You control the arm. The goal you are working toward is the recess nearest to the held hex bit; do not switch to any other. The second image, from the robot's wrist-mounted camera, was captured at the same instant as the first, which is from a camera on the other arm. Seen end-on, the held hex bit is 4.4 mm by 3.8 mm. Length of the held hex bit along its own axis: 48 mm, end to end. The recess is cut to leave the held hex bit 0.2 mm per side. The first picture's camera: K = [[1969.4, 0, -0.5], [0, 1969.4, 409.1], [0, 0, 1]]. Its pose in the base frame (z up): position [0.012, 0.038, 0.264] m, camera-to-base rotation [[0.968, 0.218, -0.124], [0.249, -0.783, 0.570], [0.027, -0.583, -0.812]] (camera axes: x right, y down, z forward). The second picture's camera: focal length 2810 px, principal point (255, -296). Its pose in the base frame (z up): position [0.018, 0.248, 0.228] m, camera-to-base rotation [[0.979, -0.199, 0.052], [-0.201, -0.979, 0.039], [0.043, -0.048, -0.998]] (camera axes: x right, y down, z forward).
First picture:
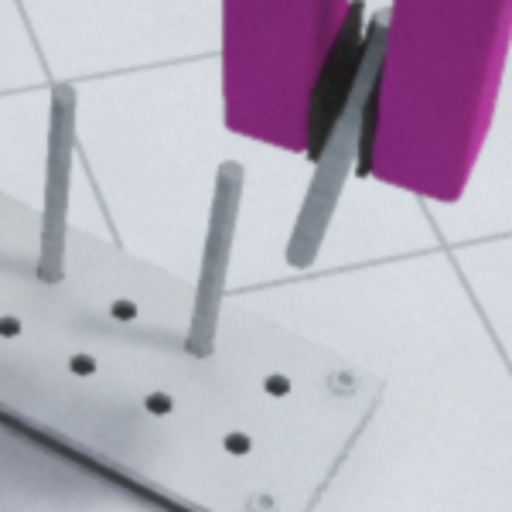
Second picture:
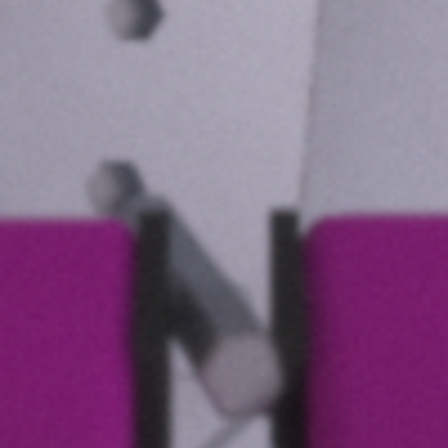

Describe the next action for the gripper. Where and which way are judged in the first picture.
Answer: Swing the held hex bit's back end 5° left, pivoting on its tip. Turn it 6° clockwise, as seen from its back end. Shift the held hex bit 2.8 mm left and 2.5 mm to the near side. Then push it straight in.
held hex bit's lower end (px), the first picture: (298, 258)
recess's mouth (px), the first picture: (237, 443)
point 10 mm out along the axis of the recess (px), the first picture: (245, 406)
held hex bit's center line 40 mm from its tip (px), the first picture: (372, 64)
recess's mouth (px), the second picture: (115, 189)
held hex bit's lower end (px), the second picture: (146, 226)
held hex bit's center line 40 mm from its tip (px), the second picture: (223, 342)
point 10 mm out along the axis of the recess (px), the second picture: (115, 205)
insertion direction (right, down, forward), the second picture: [-0.04, 0.05, 1.00]
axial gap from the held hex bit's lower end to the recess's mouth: 43.6 mm
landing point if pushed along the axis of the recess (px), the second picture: (144, 149)
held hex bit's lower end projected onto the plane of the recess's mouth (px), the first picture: (257, 434)
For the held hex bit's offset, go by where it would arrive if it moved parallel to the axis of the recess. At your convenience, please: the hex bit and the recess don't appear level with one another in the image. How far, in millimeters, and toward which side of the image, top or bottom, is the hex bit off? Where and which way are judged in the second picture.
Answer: Toward the top, 3.0 mm
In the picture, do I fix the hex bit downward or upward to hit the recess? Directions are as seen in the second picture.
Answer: Fix it downward in the picture.
